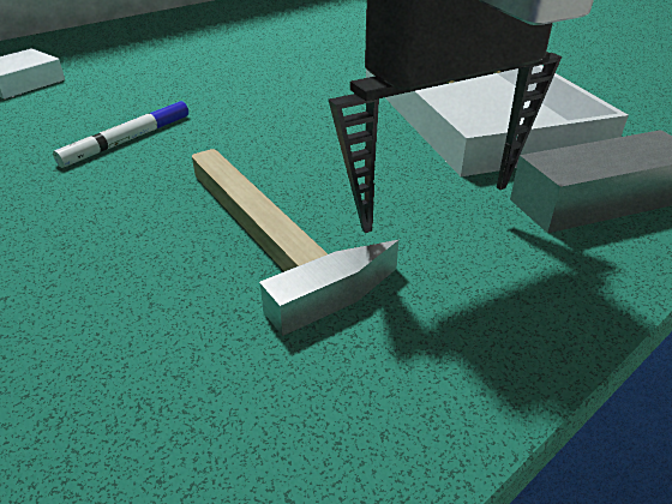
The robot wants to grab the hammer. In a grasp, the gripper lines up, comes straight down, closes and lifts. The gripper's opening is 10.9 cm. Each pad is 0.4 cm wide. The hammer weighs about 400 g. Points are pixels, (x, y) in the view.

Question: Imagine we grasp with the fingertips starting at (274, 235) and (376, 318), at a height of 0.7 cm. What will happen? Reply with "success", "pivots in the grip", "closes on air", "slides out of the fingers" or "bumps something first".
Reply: bumps something first
